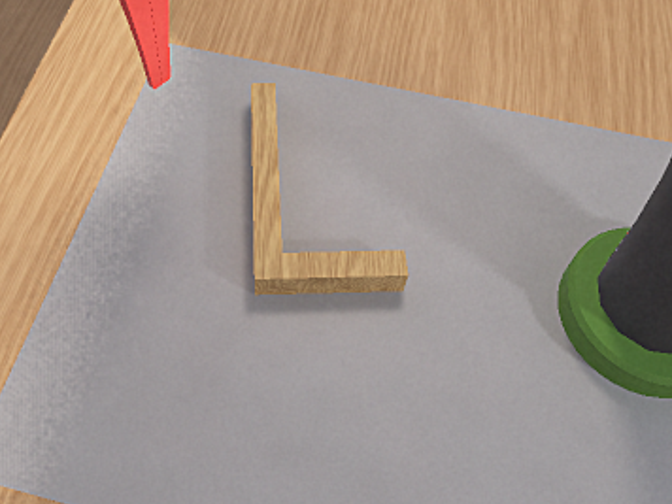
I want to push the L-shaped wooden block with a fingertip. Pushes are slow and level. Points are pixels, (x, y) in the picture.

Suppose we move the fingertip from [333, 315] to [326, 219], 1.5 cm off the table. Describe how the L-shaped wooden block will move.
It slides, and turns counterclockwise by about 15° (seen from above).
